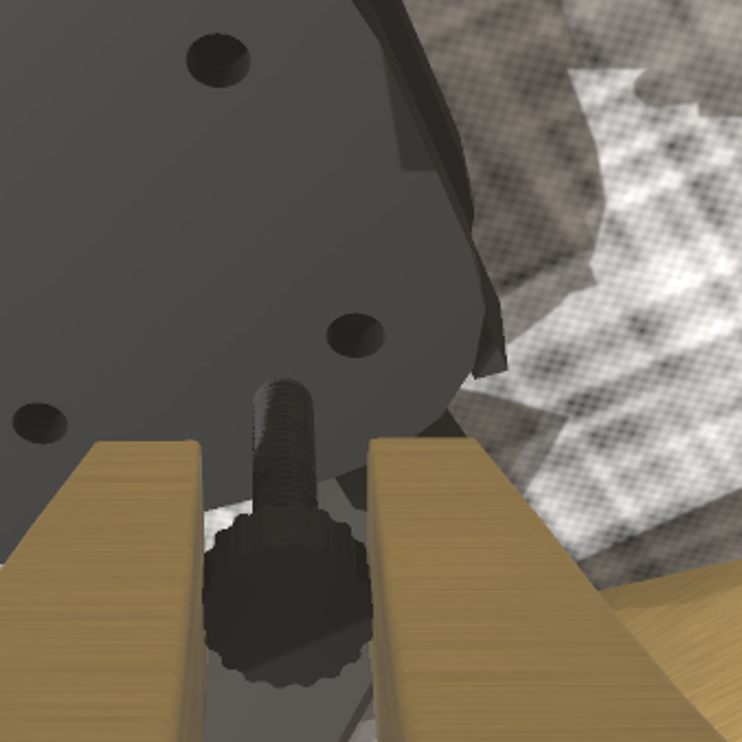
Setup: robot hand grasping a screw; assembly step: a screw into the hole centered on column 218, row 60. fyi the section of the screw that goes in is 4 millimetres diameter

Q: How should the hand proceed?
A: Tilt the screw's tail end 12° away from the camera, pivoting on its leading end. Move the screw 5.9 mm left and 9.8 mm toward the camera. Then slide it straight in.
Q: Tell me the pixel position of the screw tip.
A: (283, 402)
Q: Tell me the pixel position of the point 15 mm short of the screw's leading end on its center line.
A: (285, 546)
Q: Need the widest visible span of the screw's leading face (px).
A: 61
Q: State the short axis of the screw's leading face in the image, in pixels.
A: 53
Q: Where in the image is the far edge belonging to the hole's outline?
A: (217, 87)
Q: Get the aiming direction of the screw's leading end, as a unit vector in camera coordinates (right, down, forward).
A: [0.03, -0.35, 0.94]
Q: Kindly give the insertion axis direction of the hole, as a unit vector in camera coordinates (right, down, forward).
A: [0.05, -0.53, 0.85]
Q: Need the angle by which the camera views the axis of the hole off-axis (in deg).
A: 34
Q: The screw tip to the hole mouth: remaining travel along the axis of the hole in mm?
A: 24.9 mm
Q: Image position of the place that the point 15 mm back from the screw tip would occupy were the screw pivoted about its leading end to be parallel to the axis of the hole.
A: (277, 586)
